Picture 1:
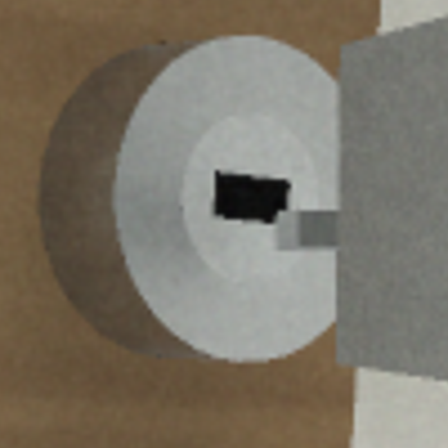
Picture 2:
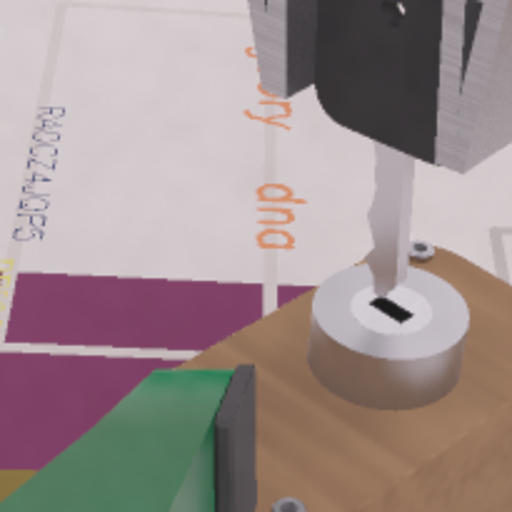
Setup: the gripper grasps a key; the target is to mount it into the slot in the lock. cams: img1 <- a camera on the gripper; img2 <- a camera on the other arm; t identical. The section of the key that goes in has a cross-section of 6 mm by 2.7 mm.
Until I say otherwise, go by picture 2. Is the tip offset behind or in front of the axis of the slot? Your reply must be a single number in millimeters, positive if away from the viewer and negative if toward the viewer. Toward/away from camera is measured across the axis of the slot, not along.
-1.8
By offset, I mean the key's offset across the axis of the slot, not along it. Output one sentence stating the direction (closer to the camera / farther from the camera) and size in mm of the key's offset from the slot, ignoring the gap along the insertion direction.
The key is 1.8 mm closer to the camera.
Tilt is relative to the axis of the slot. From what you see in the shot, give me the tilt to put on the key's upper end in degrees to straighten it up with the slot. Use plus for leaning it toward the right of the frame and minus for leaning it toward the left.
3°
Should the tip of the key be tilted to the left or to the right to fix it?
The tip should be tilted to the left.
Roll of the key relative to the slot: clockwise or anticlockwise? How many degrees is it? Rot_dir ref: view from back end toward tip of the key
4 degrees anticlockwise
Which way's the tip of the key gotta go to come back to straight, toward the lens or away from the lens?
Away
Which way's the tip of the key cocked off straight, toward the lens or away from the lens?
Toward
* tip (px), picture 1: [287, 231]
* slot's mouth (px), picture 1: [251, 198]
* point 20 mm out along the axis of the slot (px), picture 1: [438, 193]
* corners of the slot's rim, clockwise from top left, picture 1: [215, 170], [290, 180], [287, 225], [212, 217]
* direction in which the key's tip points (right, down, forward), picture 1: [-0.62, 0.01, 0.78]
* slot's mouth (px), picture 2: [391, 309]
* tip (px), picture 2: [383, 291]
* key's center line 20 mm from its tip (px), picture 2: [390, 173]
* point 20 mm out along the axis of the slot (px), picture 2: [406, 197]
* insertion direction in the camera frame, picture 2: [-0.11, 0.84, 0.53]
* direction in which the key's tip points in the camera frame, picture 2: [-0.06, 0.87, 0.50]
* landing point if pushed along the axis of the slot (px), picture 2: [380, 315]
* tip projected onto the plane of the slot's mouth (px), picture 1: [248, 231]
